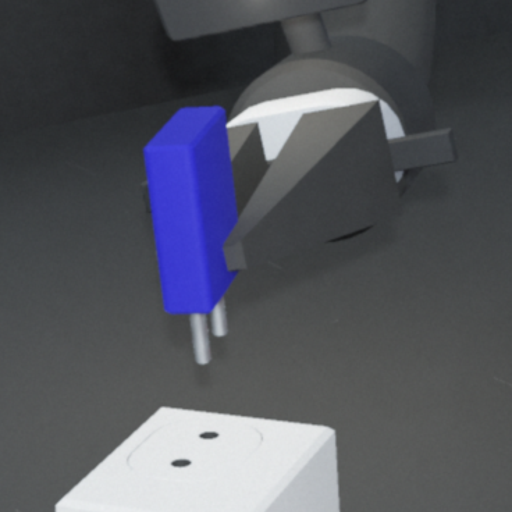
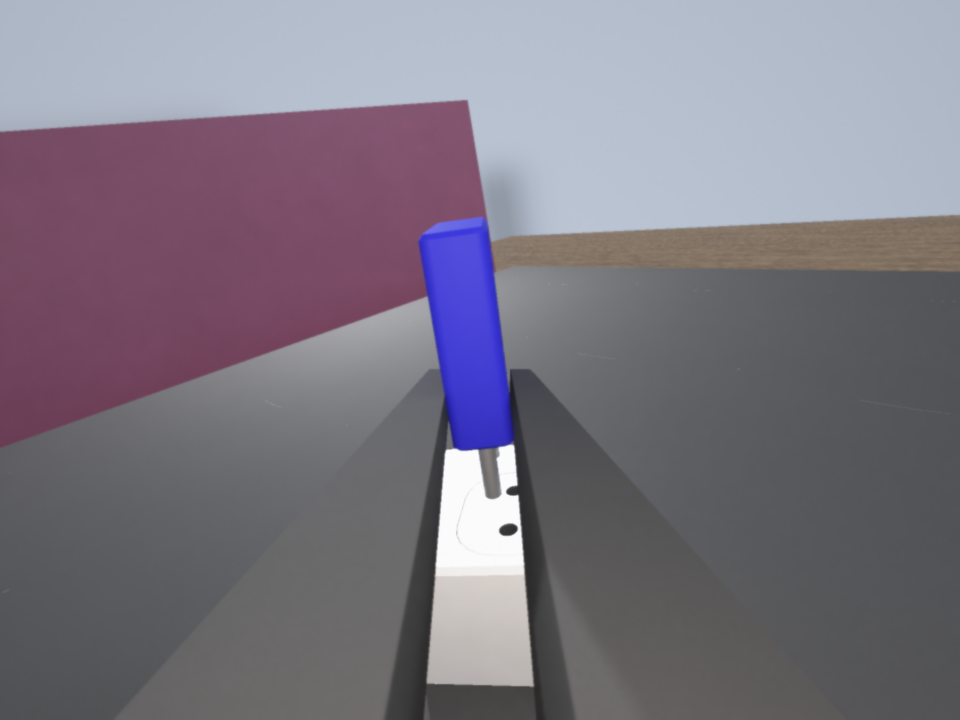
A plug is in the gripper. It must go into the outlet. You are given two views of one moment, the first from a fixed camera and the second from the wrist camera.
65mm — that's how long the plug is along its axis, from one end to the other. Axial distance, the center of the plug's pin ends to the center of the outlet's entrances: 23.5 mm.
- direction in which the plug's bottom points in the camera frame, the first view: [0.15, 0.94, 0.30]
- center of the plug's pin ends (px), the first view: (212, 347)
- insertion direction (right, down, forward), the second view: [0.17, 0.92, 0.34]
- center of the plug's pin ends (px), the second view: (493, 475)
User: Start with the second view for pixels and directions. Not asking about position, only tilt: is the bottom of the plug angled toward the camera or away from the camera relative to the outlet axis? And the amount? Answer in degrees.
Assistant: toward, 2°
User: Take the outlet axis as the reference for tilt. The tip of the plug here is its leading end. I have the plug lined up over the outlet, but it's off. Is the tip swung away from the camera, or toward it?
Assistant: Toward the camera.
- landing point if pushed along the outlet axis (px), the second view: (506, 546)
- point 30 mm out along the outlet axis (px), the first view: (187, 347)
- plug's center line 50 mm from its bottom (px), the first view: (191, 177)
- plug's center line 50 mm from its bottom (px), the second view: (465, 288)
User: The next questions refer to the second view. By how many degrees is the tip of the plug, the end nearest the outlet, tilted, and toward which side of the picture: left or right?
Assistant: 2° to the left
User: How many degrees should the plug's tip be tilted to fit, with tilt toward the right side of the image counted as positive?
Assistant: 2°
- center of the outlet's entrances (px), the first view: (195, 449)
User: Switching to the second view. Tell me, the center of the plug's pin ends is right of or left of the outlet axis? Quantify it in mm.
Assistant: left, 3.4 mm
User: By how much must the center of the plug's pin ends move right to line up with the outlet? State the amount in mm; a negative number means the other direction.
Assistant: 3.4
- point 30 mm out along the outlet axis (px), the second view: (495, 423)
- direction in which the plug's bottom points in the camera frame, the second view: [0.14, 0.94, 0.31]
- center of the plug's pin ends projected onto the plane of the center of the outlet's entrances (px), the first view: (217, 425)
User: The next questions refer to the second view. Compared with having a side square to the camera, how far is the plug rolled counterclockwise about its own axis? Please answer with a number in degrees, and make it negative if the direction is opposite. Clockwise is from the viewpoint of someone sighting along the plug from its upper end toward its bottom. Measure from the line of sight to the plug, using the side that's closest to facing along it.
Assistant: -4
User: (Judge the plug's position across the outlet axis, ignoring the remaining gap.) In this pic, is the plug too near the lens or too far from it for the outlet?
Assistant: Too near
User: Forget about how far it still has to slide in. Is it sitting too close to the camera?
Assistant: Yes
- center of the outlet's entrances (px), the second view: (511, 509)
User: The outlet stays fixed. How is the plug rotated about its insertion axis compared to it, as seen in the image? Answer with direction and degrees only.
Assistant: counterclockwise 9 degrees
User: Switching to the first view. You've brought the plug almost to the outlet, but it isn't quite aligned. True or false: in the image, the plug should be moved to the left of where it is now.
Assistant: True
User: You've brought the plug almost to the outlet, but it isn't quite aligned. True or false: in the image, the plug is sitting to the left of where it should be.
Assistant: False
